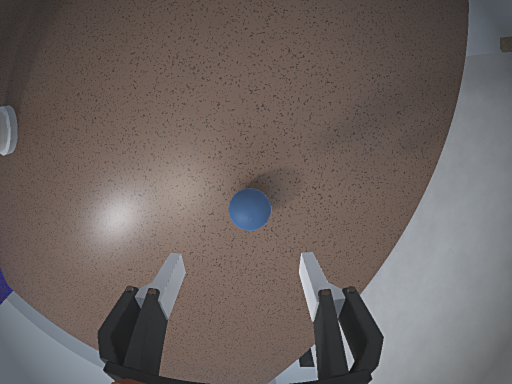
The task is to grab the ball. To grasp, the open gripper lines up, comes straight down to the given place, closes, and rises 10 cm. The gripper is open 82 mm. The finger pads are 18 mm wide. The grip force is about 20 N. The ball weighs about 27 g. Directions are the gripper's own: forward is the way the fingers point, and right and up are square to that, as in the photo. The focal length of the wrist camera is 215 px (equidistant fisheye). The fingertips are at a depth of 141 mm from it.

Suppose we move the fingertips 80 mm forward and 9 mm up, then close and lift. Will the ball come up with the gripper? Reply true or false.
true

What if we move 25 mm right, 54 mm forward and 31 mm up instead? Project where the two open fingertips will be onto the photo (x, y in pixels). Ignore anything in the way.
(223, 194) and (318, 193)

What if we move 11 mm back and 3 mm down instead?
(180, 277) and (302, 277)

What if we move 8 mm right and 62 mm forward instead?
(209, 222) and (296, 221)

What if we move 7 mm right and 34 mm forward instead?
(202, 238) and (300, 236)

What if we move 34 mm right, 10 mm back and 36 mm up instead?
(224, 226) and (360, 221)

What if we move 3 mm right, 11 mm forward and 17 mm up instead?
(187, 236) and (303, 234)

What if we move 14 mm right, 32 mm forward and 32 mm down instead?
(214, 270) and (305, 267)

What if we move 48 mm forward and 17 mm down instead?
(200, 246) and (288, 245)
